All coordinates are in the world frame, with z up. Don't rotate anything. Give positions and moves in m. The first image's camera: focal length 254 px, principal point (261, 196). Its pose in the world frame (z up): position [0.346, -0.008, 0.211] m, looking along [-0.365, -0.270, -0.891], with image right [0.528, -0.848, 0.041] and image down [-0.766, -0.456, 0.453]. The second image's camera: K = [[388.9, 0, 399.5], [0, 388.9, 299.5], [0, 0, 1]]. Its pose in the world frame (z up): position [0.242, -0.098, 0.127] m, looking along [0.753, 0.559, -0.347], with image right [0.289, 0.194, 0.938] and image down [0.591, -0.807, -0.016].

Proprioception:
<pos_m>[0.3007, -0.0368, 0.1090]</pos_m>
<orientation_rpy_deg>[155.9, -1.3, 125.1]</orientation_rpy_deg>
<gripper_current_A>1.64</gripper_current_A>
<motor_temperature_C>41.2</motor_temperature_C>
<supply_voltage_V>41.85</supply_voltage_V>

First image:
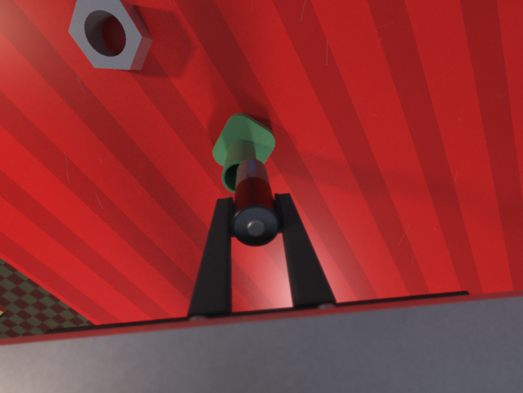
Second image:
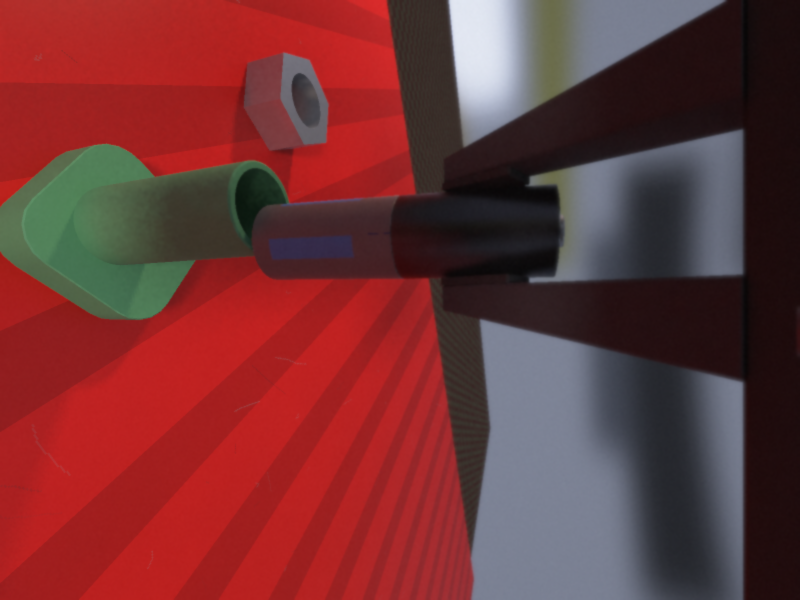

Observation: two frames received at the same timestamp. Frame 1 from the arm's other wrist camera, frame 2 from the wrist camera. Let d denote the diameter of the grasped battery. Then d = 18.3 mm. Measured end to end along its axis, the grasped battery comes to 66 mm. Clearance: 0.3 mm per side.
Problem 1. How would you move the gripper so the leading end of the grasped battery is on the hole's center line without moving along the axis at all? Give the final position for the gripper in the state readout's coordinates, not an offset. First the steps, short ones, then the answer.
Now at [0.3007, -0.0368, 0.1090]
Move by [-0.0071, 0.0045, 0.0000]
x: 0.3007 - 0.0071 = 0.2936
y: -0.0368 + 0.0045 = -0.0323
z: 0.1090 + 0.0000 = 0.1090
So: [0.2936, -0.0323, 0.1090]
